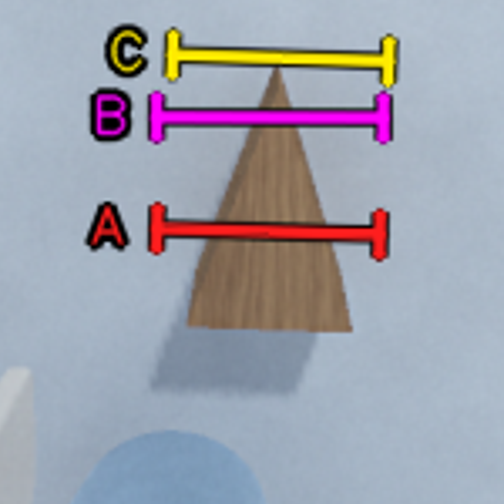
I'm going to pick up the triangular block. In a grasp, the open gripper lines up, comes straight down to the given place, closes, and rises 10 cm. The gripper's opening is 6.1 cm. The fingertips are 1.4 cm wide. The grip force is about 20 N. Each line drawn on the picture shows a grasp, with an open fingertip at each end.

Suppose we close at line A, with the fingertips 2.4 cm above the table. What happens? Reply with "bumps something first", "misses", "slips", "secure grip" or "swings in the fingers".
secure grip
